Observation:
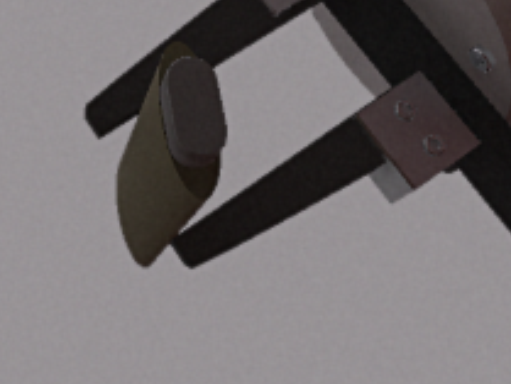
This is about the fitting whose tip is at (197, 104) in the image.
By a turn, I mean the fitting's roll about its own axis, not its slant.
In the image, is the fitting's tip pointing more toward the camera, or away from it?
toward
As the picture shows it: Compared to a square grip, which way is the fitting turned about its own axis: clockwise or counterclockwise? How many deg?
clockwise, 26 degrees
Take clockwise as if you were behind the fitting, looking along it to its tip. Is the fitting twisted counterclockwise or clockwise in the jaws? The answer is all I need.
counterclockwise
